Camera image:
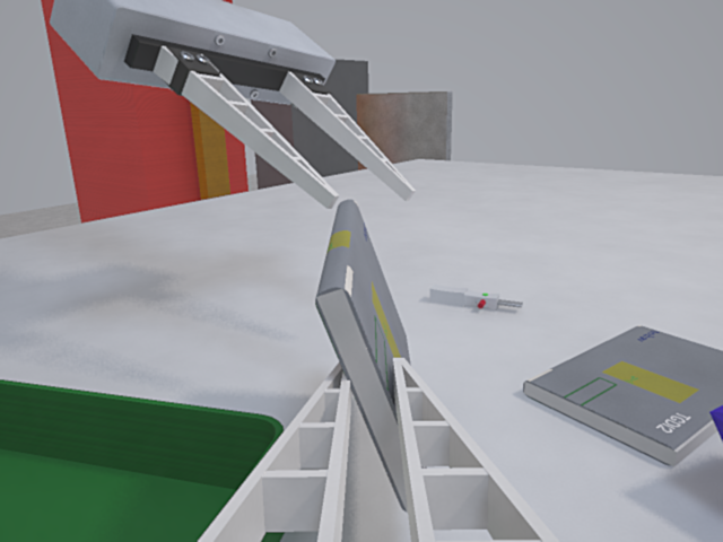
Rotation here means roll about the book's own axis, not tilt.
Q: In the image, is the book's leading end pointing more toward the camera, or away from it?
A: Away

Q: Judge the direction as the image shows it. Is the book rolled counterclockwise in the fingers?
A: Yes

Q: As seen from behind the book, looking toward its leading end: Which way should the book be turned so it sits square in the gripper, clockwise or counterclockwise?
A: Clockwise
